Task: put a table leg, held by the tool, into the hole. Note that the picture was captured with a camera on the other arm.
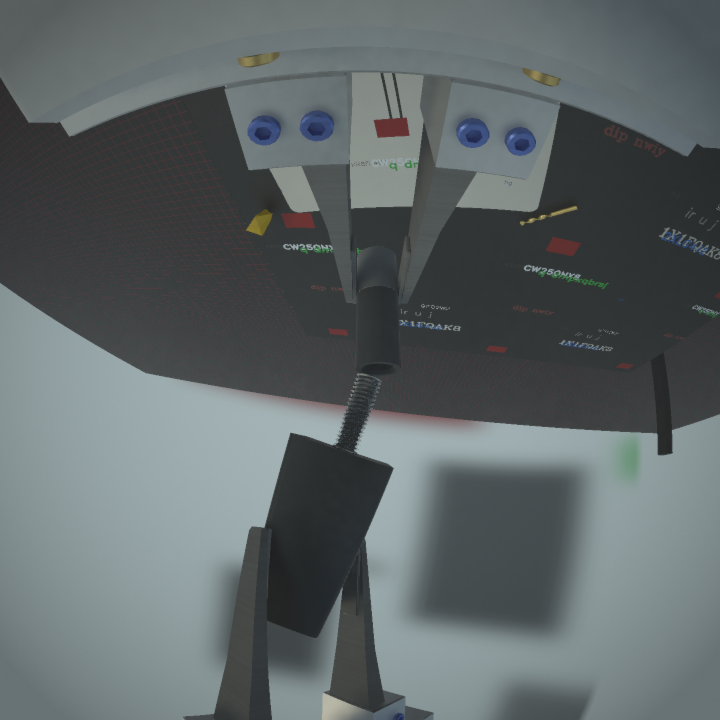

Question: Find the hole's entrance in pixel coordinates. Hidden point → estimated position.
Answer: (378, 369)
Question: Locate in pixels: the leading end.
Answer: (369, 377)
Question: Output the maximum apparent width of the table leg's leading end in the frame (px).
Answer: 25 px
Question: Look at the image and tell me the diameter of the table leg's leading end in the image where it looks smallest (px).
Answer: 5 px
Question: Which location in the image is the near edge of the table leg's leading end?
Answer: (369, 374)
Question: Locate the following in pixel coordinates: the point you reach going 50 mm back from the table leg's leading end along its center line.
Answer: (315, 534)
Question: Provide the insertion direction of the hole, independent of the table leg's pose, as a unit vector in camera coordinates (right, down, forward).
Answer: [0.01, -0.94, 0.33]
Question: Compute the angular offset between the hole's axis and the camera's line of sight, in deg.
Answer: 72°
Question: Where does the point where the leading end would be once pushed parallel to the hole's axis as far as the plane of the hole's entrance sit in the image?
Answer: (369, 373)
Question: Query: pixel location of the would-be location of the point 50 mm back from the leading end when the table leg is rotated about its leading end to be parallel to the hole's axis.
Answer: (368, 546)
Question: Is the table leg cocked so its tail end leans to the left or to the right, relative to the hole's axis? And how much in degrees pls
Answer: Left, 18°
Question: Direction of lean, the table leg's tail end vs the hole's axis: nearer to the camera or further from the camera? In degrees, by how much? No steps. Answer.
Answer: Further, 4°
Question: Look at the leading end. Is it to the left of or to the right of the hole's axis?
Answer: Left
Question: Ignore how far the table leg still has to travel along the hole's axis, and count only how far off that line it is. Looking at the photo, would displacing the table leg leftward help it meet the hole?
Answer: No
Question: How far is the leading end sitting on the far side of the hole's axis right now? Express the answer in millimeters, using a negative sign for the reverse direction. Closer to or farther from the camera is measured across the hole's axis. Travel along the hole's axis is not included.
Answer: 3.9
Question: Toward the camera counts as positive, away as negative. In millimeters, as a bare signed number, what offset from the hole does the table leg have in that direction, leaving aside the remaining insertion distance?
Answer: -3.9
